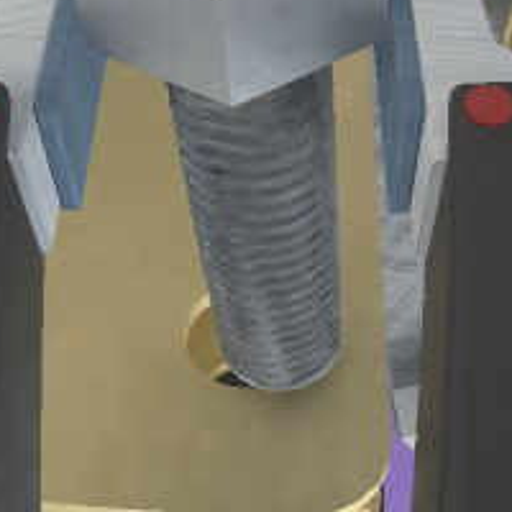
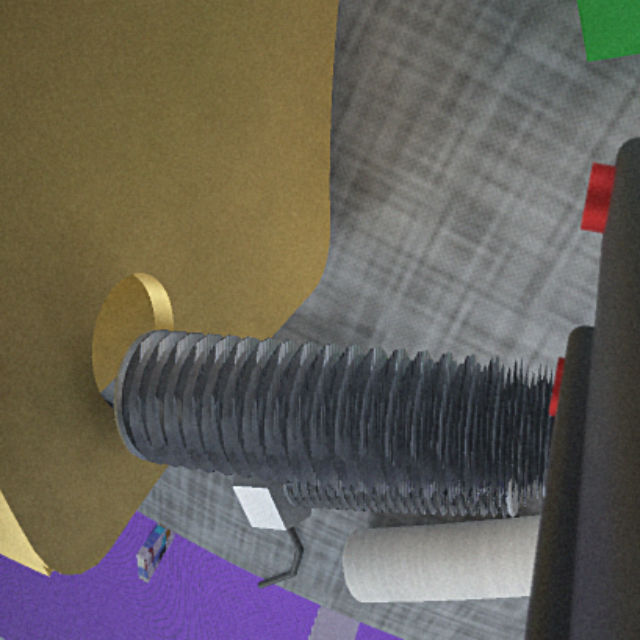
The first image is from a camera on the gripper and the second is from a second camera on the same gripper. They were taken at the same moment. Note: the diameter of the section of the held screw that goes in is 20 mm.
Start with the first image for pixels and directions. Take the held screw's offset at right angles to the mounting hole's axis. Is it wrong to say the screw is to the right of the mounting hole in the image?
No

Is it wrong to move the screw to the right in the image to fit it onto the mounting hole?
Yes

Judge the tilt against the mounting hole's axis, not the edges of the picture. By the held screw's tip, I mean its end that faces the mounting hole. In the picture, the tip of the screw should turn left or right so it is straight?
left

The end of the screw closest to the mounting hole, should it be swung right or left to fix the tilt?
It should be swung left.

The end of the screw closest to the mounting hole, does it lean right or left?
It leans right.

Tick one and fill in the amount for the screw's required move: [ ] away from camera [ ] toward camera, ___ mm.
Away from camera, 4 mm

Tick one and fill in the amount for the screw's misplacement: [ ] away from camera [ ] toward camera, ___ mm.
Toward camera, 4 mm

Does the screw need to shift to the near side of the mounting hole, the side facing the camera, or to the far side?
far

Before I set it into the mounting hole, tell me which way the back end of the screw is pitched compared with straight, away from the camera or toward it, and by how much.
Away from the camera by 3°
